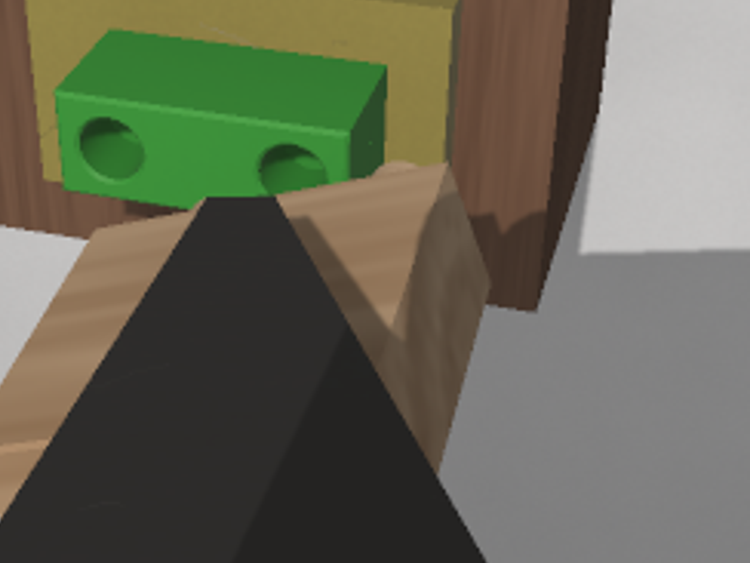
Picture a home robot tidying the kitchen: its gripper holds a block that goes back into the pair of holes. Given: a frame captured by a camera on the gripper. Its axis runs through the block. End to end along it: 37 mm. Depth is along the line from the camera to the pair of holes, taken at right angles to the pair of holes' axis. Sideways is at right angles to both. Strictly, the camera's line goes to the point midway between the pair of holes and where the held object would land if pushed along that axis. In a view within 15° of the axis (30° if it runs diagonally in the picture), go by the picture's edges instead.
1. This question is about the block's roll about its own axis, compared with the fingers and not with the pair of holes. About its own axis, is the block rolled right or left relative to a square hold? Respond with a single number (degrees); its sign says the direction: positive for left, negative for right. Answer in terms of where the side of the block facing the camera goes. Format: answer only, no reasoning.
22
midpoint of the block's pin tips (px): (311, 204)
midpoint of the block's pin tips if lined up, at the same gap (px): (183, 187)

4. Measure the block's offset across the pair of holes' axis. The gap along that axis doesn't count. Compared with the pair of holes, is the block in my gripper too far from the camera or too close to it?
It's too close to the camera.

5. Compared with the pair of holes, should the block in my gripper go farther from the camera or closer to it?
It should go farther from the camera.

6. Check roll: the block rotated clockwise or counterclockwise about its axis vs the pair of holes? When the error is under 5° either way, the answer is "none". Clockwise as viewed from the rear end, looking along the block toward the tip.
counterclockwise

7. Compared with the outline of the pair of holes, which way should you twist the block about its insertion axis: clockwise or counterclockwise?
Twist it clockwise.
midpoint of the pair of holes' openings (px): (199, 164)

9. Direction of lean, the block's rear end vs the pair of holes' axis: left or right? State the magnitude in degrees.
right, 3°
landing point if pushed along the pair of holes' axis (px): (324, 180)
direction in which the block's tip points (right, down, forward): [0.25, -0.62, 0.75]
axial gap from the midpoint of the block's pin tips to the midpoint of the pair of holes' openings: 4.3 mm
